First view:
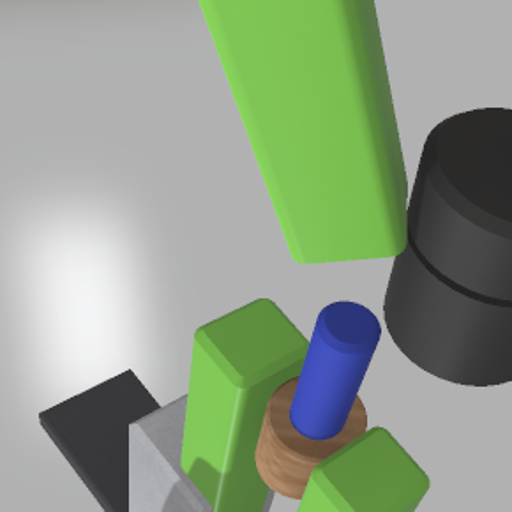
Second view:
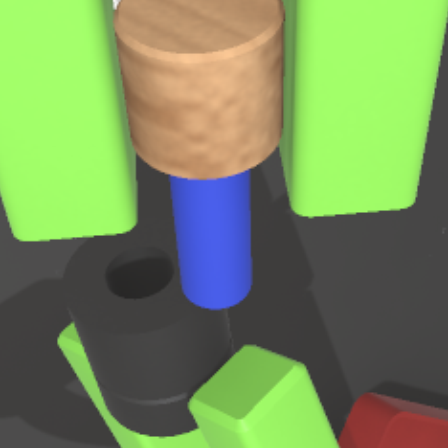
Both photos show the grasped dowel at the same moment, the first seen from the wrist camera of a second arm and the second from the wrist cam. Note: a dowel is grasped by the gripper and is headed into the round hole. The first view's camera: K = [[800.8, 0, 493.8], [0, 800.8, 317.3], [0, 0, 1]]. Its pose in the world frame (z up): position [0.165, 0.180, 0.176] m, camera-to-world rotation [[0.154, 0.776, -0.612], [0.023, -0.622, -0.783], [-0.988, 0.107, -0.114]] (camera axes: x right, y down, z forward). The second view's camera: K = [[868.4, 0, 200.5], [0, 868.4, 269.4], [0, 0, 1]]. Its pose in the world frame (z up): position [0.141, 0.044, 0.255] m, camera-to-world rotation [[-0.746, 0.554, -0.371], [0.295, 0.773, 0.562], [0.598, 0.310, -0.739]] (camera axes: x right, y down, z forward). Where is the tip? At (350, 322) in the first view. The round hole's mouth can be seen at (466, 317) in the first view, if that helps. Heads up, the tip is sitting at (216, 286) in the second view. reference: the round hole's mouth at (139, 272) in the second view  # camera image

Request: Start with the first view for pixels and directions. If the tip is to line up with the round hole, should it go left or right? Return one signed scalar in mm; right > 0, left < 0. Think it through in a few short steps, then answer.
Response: Tip at (350, 322), round hole at (466, 317)
Gap along the axis ≈ 5.1 mm
Pushed straight in, it lands at (356, 296)
Its miss has a component of 111.2 px left
Scale that way ≈ 8.44 px/mm
Offset = 111.2 / 8.44 = 13.2 mm
So: 13.2

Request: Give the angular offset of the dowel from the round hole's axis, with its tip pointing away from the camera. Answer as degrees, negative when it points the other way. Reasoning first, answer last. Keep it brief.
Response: Tip at (350, 322)
30 mm back along its center line: (309, 439)
If it were straight, that would be at (323, 448)
The difference has a component of 4.5 px farther from the camera
At about 5.88 px/mm, that's 4.5 / 5.88 = 0.8 mm
Its back end leans asin(0.8 / 30) = 2° that way, so its tip points closer to the camera
So: -2

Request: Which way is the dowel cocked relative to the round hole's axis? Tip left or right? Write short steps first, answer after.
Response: Tip at (350, 322)
30 mm back along its center line: (309, 439)
If it were straight, that would be at (323, 448)
The difference has a component of 16.0 px left
At about 6.76 px/mm, that's 16.0 / 6.76 = 2.4 mm
Its back end leans asin(2.4 / 30) = 5° that way, so its tip points right
So: Right

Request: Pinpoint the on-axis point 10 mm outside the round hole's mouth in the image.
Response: (447, 366)

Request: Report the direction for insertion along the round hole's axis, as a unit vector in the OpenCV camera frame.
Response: [0.27, -0.63, -0.73]

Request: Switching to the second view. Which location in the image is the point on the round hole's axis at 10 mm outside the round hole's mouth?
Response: (123, 215)

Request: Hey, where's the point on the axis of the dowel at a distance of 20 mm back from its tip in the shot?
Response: (208, 153)

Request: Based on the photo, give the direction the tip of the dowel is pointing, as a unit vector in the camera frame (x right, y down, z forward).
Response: [0.06, 0.66, 0.75]

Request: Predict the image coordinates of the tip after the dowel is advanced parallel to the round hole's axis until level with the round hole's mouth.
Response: (222, 314)

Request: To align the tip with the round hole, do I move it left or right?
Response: Left

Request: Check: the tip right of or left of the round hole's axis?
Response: Right

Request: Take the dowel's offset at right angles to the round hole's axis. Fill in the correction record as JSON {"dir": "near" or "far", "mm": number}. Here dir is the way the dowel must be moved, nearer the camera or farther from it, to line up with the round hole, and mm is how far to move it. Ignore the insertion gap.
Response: {"dir": "far", "mm": 10.1}

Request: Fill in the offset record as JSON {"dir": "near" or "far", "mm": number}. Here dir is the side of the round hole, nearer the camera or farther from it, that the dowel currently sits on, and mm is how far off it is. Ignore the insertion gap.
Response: {"dir": "near", "mm": 10.1}

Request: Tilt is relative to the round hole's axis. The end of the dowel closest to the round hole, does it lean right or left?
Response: It leans left.

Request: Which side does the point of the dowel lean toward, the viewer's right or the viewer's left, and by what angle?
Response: The viewer's left, 4°

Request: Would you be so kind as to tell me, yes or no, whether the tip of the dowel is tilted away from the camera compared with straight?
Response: Yes
